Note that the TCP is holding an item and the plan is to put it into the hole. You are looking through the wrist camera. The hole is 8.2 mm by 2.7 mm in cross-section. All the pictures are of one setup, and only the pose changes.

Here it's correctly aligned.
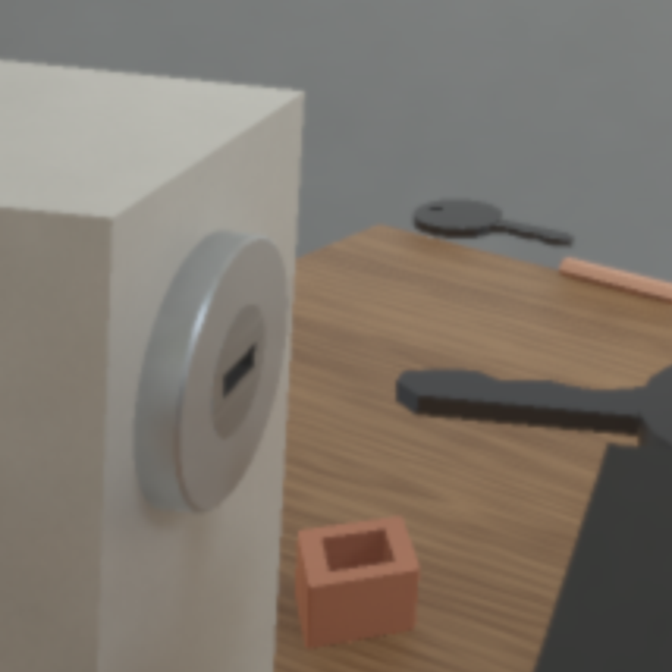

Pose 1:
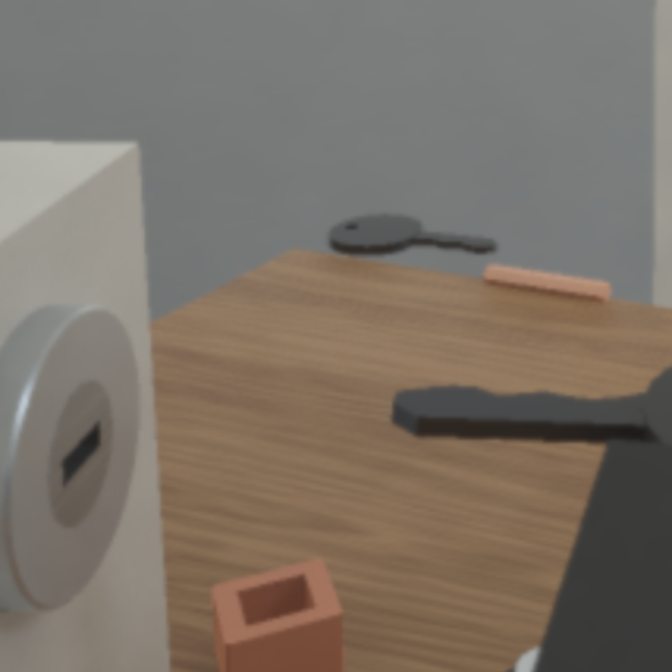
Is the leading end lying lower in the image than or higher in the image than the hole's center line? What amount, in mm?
Higher, 4.1 mm

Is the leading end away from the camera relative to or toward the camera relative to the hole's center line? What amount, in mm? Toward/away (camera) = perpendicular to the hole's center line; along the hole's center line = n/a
Away, 4.4 mm

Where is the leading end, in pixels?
(394, 406)

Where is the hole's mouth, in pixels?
(81, 452)

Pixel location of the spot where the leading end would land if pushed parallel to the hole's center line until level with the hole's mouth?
(106, 409)

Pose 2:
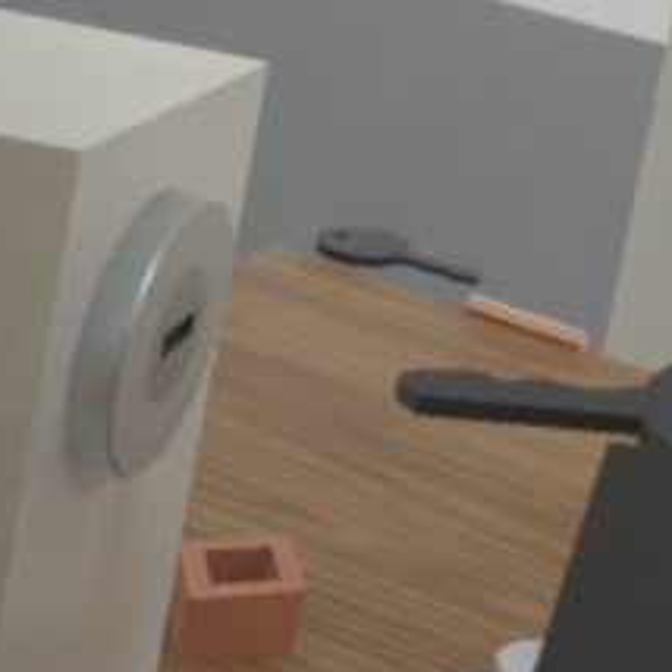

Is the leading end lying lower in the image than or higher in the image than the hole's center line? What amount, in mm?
Lower, 1.1 mm

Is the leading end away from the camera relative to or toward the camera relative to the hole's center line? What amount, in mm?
Away, 4.6 mm

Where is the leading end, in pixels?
(399, 385)

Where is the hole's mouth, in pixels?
(177, 334)

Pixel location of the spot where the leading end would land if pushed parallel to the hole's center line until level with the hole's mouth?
(187, 347)

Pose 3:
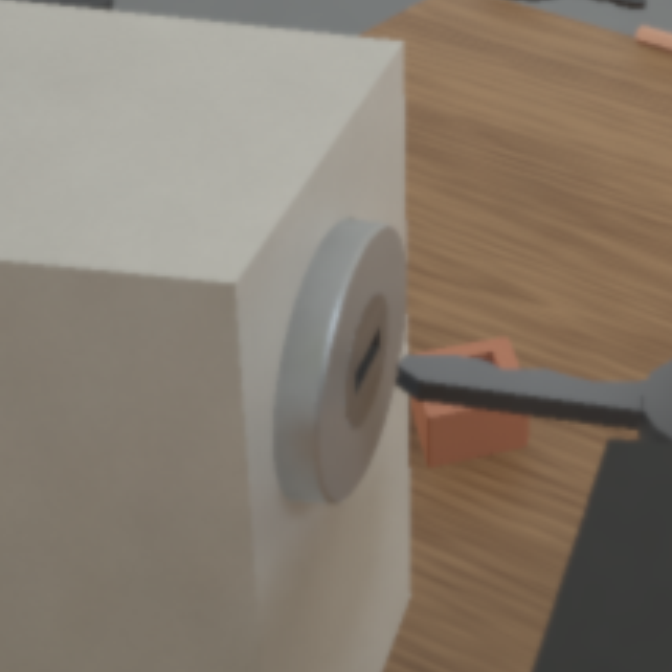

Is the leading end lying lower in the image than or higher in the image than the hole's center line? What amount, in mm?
Lower, 0.7 mm

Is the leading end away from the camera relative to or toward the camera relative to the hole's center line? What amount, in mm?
Away, 2.3 mm

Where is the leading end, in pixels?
(399, 370)

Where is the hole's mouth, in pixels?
(367, 360)

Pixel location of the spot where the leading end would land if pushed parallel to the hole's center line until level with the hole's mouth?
(371, 367)

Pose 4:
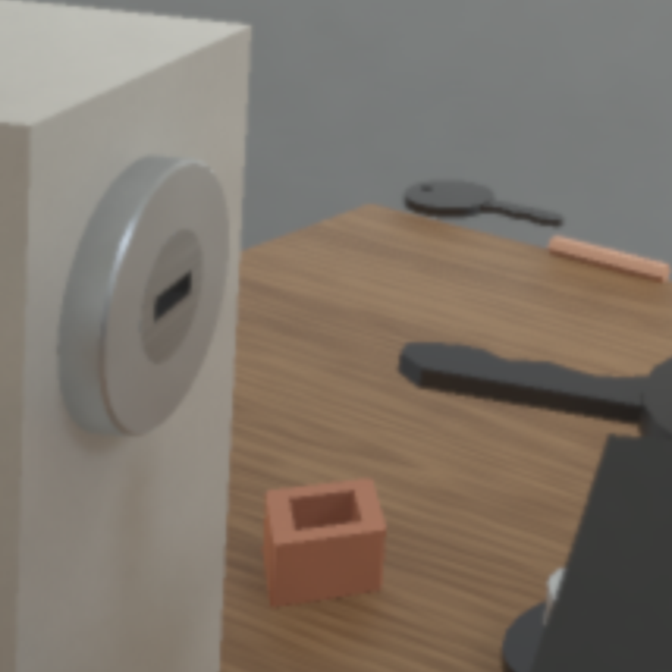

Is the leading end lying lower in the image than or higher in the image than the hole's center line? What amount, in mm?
Lower, 3.8 mm

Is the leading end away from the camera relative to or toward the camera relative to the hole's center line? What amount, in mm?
Away, 1.7 mm

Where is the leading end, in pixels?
(401, 357)

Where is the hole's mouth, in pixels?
(172, 295)

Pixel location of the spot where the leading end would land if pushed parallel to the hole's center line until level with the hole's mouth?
(171, 333)

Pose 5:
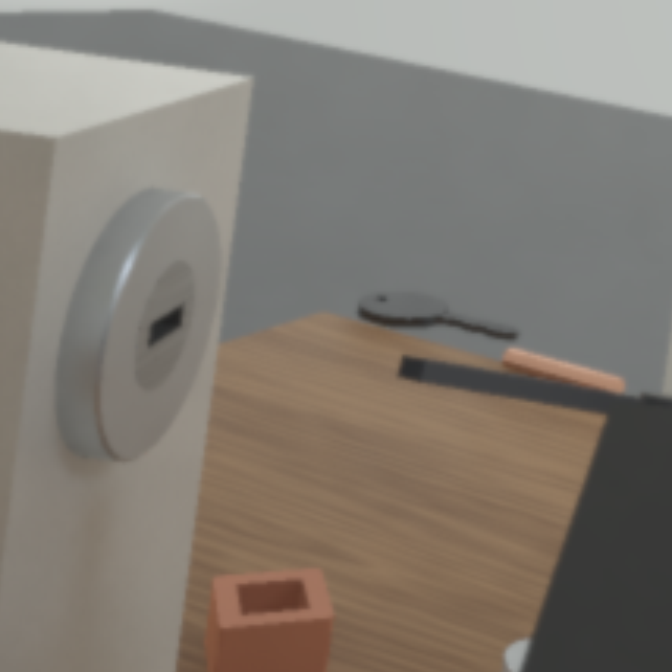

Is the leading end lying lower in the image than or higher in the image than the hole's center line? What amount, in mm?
Lower, 1.0 mm

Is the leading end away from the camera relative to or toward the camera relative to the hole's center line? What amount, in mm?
Toward, 3.5 mm

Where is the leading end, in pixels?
(402, 366)

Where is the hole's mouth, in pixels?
(165, 325)

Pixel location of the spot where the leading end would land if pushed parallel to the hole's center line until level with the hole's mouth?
(150, 332)

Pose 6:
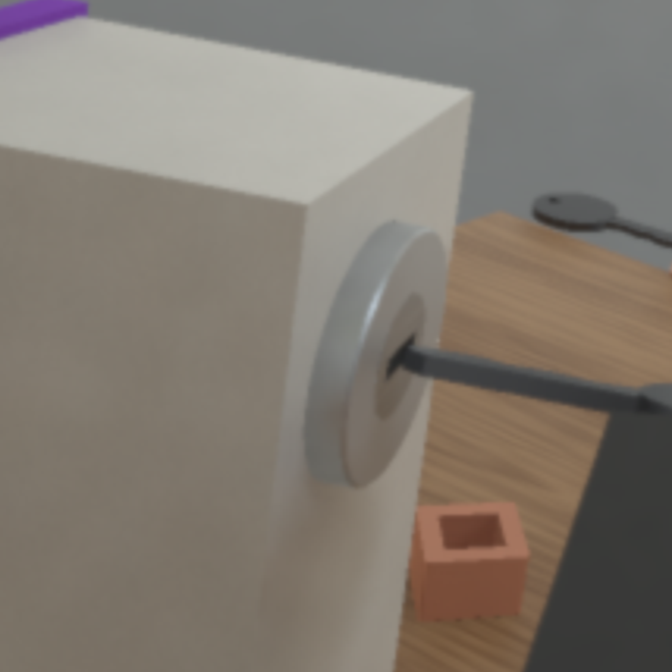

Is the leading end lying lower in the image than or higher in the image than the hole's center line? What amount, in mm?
0.0 mm

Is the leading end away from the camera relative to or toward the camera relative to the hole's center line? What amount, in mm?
Toward, 3.4 mm

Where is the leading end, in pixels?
(407, 357)

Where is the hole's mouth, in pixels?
(400, 355)

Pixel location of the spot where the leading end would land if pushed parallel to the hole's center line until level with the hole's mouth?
(391, 353)

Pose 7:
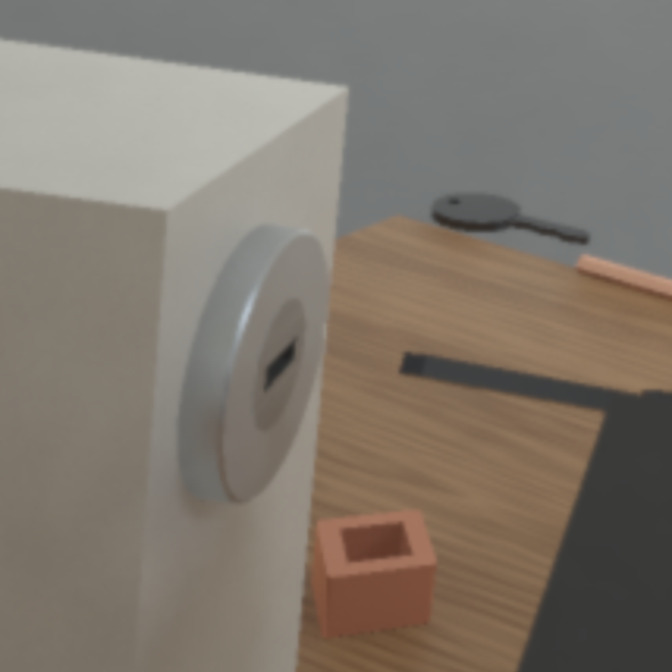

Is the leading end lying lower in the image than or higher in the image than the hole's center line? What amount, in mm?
Higher, 1.7 mm

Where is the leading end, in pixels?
(403, 363)

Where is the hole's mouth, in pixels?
(280, 363)

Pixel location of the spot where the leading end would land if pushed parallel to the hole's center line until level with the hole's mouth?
(283, 347)
